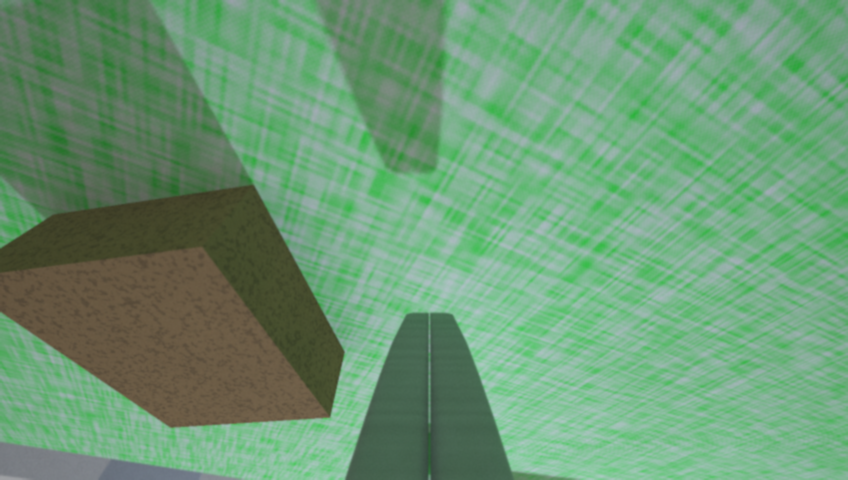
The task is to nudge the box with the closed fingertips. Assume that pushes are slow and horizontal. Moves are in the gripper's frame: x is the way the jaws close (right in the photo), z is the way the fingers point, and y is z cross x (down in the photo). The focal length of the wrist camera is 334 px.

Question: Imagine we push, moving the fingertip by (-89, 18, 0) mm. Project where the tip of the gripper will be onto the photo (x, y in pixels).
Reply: (177, 348)

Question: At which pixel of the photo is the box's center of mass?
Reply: (205, 326)

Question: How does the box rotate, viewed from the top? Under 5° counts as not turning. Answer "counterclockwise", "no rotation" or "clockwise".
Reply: no rotation
